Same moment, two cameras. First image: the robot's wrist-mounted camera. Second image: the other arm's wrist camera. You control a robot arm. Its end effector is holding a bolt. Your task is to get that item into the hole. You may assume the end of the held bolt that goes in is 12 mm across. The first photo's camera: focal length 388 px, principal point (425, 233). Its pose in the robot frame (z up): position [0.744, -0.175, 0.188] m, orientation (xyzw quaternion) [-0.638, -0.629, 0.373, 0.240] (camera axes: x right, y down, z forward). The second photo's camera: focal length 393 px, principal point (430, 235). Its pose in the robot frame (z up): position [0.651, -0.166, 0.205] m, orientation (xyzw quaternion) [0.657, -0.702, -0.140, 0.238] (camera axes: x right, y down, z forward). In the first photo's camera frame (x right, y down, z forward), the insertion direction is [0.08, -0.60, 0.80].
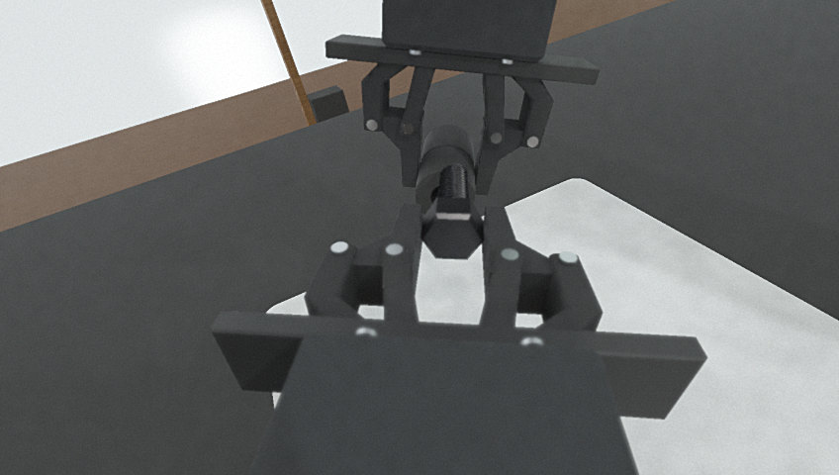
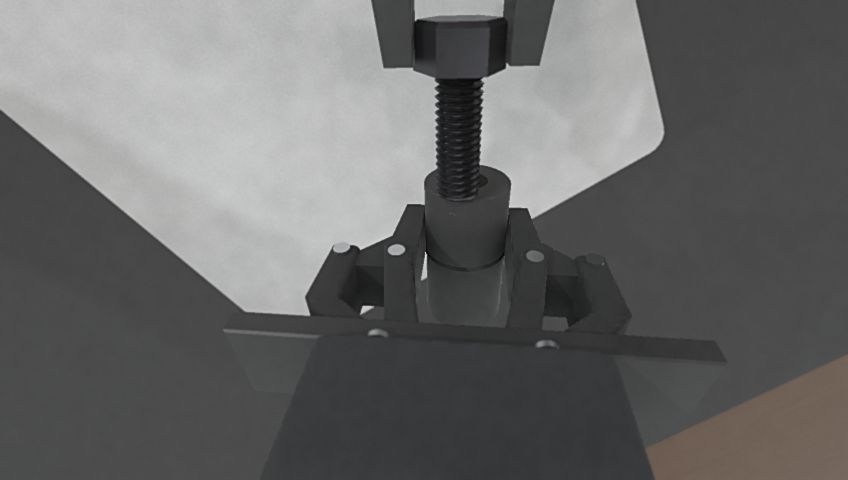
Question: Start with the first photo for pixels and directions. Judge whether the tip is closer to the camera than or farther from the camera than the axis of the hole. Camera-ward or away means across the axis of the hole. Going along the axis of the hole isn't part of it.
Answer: Closer
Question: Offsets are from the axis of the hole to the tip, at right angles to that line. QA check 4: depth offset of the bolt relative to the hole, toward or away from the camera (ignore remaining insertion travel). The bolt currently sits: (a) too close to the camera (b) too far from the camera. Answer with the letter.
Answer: a
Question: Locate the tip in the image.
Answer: (454, 176)
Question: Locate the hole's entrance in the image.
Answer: (444, 197)
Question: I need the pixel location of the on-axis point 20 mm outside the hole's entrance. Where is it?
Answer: (443, 224)
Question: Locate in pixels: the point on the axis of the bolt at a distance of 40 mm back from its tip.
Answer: (452, 235)
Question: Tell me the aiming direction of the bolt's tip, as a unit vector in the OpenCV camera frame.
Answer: [0.07, -0.60, 0.80]
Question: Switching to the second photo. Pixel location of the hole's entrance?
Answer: (467, 180)
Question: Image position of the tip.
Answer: (457, 192)
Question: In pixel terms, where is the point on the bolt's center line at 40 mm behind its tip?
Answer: (460, 30)
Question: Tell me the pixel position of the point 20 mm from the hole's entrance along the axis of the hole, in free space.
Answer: (469, 113)
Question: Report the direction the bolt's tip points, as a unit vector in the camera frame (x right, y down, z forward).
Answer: [0.02, 0.84, 0.54]
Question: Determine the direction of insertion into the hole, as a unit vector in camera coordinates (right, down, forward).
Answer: [0.02, 0.84, 0.54]
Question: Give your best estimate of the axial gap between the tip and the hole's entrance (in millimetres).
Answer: 1.6 mm
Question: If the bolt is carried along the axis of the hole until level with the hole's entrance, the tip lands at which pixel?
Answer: (457, 197)
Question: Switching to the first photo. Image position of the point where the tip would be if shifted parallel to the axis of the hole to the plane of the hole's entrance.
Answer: (454, 174)
